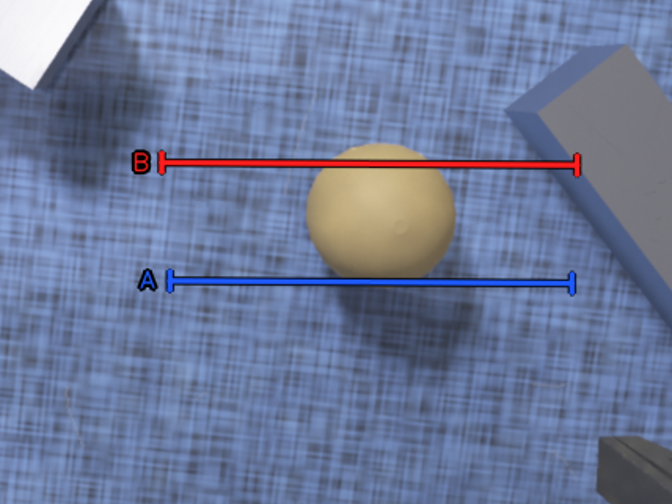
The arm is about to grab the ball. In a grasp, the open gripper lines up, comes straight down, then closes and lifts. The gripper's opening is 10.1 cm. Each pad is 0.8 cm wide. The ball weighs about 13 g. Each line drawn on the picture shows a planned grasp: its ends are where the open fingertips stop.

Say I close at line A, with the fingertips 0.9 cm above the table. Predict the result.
It slips out as the fingers close.
